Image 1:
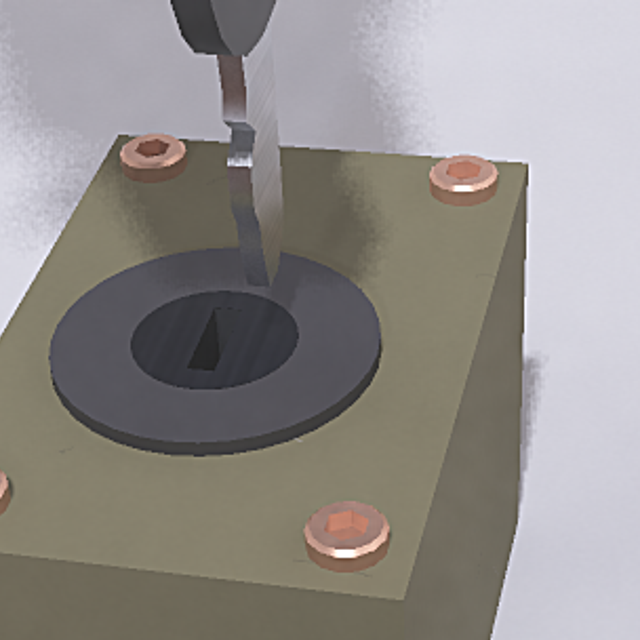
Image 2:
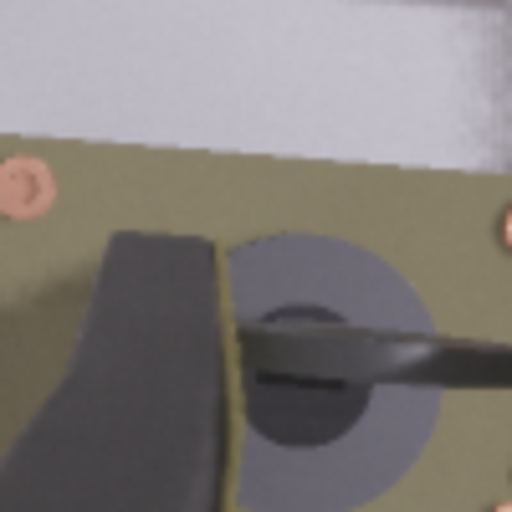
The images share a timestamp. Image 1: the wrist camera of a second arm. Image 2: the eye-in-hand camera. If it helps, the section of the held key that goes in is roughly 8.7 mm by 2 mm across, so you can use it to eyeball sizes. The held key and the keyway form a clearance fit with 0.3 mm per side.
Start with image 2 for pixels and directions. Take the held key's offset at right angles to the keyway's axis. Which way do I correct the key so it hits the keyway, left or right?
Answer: left
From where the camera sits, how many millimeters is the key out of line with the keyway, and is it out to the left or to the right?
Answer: 0.7 mm, to the right
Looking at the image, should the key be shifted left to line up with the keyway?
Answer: Yes
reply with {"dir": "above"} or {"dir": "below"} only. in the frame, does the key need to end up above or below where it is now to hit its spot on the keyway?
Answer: {"dir": "below"}
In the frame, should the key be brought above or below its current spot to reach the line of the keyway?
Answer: Below
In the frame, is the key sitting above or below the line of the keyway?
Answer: Above
